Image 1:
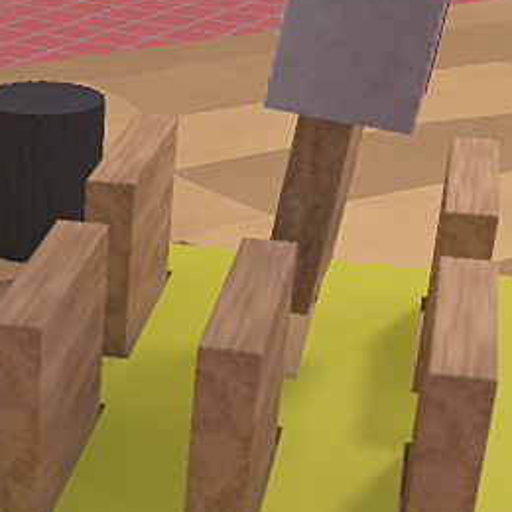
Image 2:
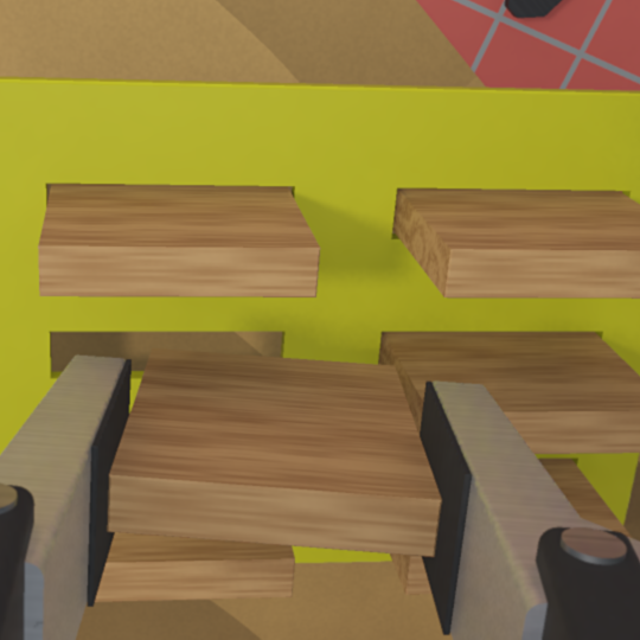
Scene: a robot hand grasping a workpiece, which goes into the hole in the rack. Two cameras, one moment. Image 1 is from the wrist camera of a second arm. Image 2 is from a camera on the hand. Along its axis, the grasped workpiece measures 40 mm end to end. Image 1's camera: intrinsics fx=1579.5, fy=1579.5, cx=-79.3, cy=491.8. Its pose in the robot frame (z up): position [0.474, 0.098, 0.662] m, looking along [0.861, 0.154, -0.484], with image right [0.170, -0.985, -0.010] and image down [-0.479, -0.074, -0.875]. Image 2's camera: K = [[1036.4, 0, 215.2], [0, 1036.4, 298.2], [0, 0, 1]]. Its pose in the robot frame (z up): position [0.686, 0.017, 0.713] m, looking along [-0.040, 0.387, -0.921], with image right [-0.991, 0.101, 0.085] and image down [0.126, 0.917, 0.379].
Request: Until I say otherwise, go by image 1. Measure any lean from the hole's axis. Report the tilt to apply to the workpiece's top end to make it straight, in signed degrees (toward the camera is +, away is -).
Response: +7°
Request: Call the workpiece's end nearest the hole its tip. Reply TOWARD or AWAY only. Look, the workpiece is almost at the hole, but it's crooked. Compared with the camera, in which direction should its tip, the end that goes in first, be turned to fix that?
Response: AWAY
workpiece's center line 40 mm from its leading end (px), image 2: (272, 514)
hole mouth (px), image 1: (281, 326)
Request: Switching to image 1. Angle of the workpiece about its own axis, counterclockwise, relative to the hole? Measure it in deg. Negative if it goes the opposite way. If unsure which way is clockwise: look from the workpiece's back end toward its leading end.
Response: -1
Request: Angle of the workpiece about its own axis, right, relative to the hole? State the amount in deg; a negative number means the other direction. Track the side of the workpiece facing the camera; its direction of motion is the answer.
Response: -1
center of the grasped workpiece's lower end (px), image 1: (295, 281)
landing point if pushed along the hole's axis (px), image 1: (286, 366)
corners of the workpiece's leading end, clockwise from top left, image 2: (152, 347), (394, 365), (389, 408), (150, 390)
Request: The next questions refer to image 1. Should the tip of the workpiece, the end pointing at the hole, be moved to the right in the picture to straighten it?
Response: Yes
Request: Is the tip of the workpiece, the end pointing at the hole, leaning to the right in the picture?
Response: No
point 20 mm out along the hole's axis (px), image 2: (174, 420)
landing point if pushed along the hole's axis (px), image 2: (260, 341)
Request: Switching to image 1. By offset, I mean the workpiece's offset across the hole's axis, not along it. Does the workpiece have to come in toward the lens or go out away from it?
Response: out
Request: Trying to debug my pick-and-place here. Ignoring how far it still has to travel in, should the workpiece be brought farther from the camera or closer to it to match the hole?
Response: Farther
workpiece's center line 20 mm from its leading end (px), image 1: (332, 128)
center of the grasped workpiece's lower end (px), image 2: (271, 378)
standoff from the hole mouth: 12.2 mm
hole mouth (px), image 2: (167, 355)
